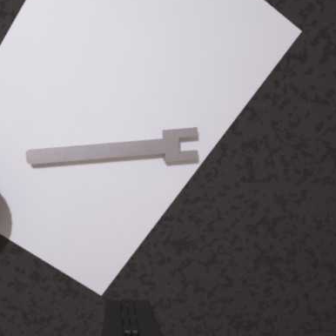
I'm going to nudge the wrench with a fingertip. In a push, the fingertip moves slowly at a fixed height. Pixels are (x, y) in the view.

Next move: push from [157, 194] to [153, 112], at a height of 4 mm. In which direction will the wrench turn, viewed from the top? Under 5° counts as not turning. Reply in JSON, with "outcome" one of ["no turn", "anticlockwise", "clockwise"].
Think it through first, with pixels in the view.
In the view, it goes mostly up.
The center of mass is at [119, 149].
The push's line passes right of the center of mass.
Pushing up, right of the center of mass, turns it counterclockwise.
Answer: {"outcome": "anticlockwise"}
